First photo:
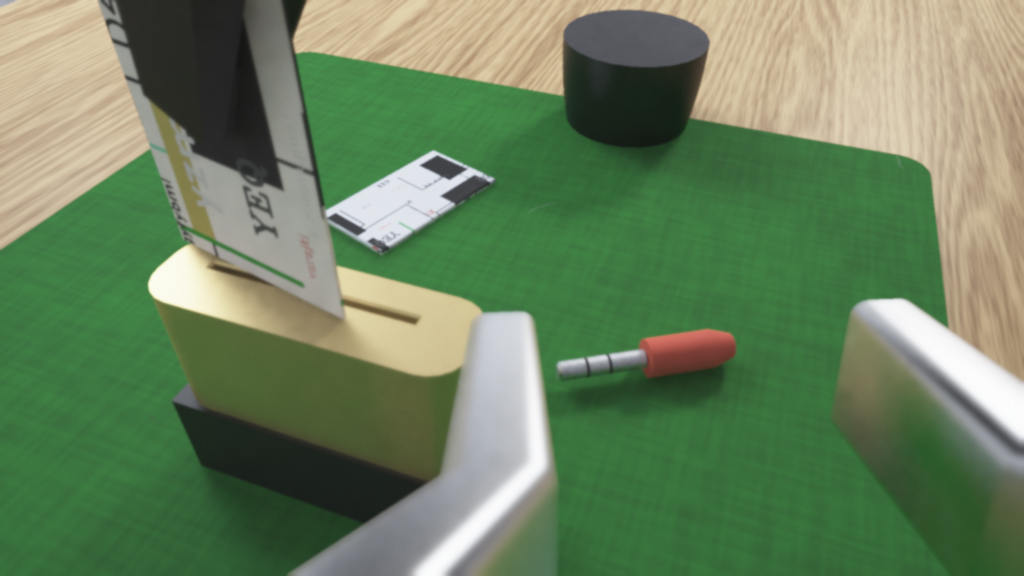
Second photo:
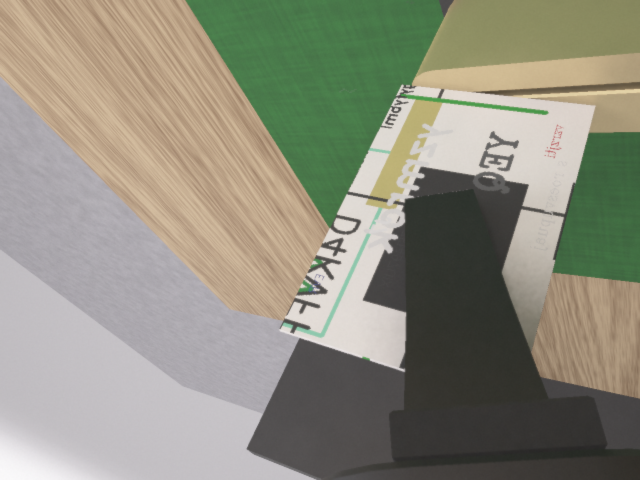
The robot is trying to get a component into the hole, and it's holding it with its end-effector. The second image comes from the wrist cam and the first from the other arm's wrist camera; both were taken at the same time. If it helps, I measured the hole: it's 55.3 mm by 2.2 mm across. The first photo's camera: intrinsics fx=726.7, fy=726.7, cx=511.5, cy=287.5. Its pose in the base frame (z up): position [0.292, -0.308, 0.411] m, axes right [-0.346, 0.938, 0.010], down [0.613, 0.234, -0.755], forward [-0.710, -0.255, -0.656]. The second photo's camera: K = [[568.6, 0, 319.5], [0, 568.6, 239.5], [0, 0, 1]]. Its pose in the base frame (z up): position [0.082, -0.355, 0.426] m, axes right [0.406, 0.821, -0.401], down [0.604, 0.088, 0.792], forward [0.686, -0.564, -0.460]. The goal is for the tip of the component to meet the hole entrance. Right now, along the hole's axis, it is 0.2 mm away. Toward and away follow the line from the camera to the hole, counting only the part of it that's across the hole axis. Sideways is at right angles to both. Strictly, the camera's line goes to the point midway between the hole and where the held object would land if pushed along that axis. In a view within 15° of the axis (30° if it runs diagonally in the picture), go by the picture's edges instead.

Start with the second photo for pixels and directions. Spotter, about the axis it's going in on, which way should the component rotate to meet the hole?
Counterclockwise
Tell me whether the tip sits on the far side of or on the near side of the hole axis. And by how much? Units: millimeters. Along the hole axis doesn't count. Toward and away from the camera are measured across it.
6 mm to the far side
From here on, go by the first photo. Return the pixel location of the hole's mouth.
[310, 291]
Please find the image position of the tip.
[260, 276]
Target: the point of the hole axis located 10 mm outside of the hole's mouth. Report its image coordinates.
[302, 257]
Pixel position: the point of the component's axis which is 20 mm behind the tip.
[240, 207]
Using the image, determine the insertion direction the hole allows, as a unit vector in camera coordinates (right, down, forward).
[-0.01, 0.75, 0.66]
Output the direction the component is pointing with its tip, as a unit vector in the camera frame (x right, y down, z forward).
[-0.01, 0.75, 0.66]
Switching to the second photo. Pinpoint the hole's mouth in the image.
[543, 92]
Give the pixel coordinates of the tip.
[492, 95]
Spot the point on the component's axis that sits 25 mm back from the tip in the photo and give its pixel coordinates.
[467, 159]
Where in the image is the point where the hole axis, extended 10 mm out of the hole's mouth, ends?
[534, 118]
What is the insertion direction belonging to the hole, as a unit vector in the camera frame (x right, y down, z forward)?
[0.40, -0.79, 0.46]
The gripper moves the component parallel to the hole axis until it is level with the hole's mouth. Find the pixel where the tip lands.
[492, 94]
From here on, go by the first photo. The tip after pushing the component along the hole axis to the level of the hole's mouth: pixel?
[260, 276]
